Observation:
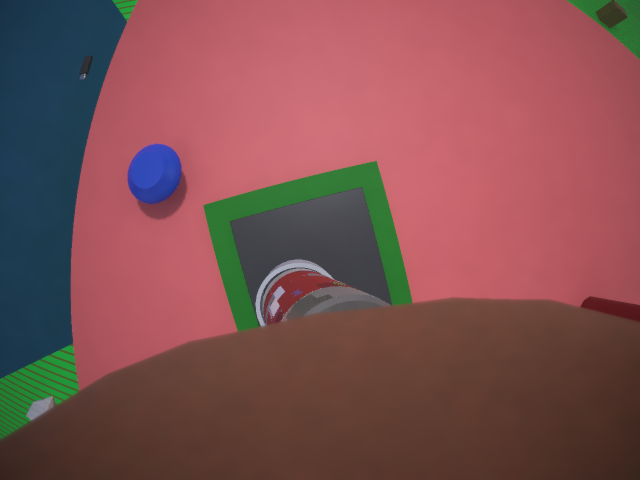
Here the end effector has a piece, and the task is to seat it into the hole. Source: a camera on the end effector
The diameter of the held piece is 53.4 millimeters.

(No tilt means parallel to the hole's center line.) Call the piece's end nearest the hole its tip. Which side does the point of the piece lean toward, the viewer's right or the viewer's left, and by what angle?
The viewer's left, 9°

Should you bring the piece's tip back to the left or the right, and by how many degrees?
The right, 9°

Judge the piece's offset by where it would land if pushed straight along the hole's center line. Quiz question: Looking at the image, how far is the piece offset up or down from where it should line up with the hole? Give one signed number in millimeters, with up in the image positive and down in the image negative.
+2.2 mm

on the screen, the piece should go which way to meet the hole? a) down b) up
a

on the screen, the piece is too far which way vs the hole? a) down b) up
b
